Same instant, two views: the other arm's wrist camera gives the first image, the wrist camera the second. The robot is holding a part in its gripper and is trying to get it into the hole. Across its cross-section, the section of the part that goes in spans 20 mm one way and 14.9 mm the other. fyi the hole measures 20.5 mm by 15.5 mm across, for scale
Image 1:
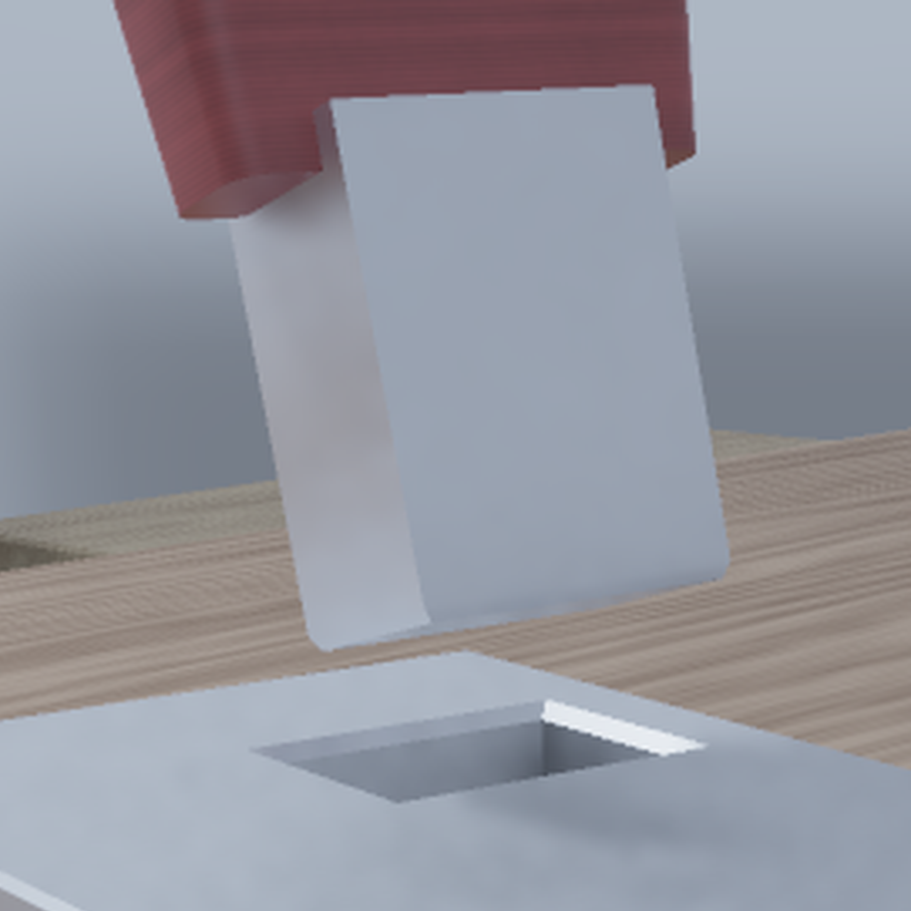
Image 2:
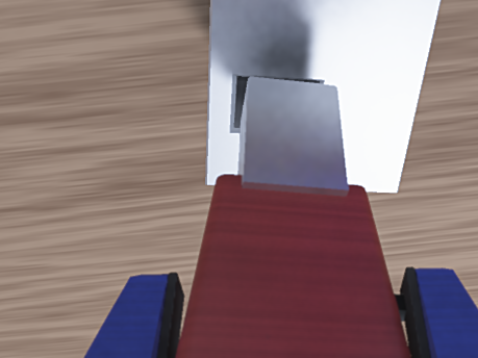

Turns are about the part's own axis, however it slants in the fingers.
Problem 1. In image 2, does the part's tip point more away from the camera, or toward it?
Away
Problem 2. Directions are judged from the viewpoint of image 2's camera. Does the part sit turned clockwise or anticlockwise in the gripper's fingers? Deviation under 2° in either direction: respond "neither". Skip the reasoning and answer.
Clockwise
